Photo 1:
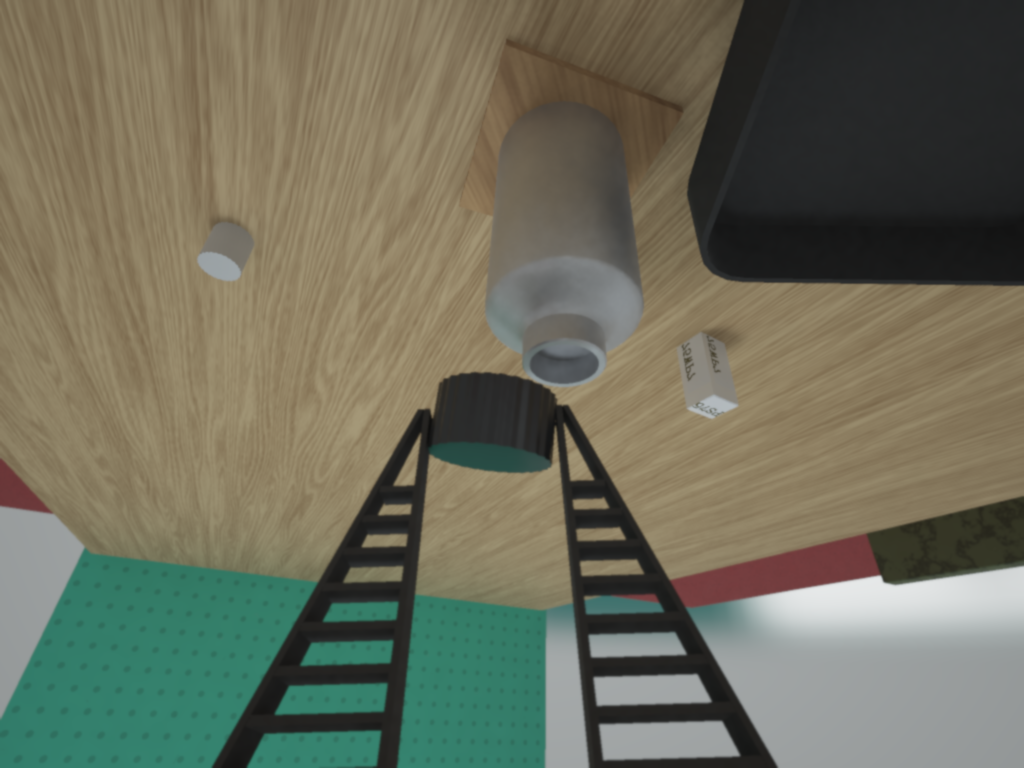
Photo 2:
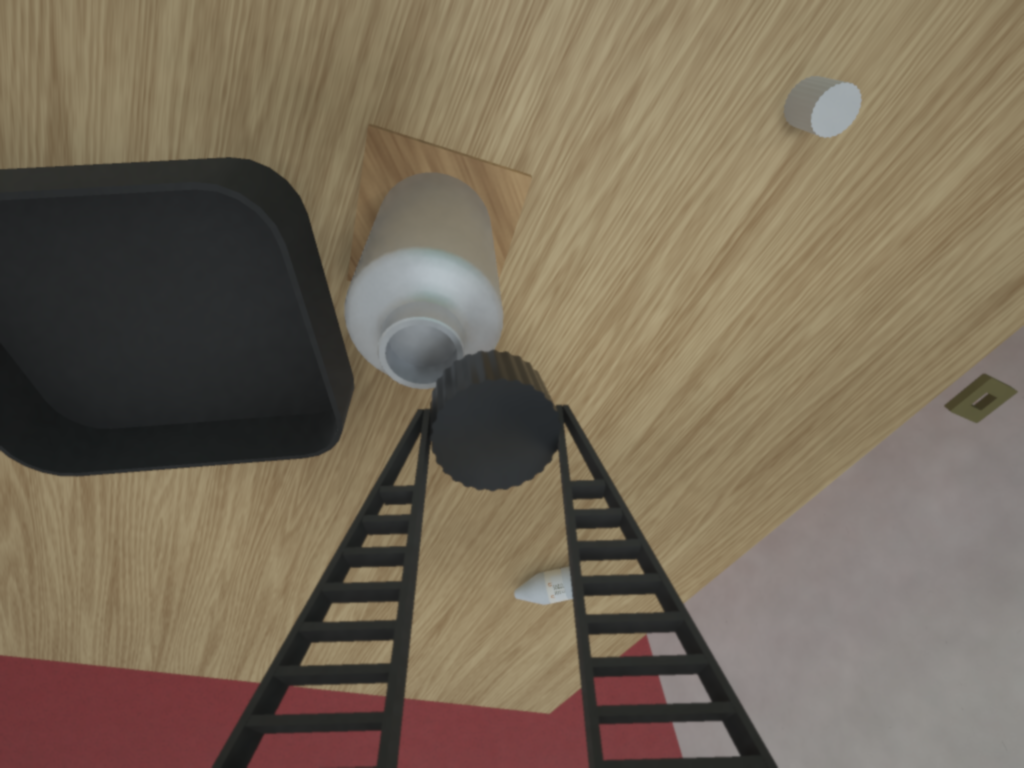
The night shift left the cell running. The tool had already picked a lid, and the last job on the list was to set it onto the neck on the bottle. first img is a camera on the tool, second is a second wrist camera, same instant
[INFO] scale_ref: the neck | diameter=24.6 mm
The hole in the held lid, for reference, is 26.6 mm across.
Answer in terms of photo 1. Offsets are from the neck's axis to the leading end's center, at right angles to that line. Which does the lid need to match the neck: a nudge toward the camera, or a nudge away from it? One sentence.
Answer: It needs a nudge away from the camera.
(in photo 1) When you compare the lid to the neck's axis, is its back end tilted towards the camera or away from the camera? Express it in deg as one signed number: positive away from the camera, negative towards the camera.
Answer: 11
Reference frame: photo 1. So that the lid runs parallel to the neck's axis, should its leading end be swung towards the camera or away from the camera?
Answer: away
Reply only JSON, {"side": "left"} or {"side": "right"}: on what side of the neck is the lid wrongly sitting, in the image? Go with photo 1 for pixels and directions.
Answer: {"side": "left"}
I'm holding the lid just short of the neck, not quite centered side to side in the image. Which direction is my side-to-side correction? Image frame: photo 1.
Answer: Rightward.
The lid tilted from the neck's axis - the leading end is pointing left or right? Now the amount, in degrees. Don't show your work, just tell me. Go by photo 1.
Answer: right, 4°
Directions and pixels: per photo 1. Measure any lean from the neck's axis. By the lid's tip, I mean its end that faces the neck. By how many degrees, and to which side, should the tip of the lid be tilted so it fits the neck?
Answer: 4° to the left
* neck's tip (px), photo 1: [564, 365]
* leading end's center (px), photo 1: [497, 395]
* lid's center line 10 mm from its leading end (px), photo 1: [493, 431]
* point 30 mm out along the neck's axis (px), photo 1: [565, 460]
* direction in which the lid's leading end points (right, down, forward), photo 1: [0.11, -0.93, 0.36]
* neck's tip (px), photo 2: [421, 355]
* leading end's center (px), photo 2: [489, 404]
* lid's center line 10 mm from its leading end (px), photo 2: [493, 422]
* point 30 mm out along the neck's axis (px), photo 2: [413, 427]
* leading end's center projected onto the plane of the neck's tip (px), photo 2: [487, 371]
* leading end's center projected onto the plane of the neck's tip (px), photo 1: [500, 349]
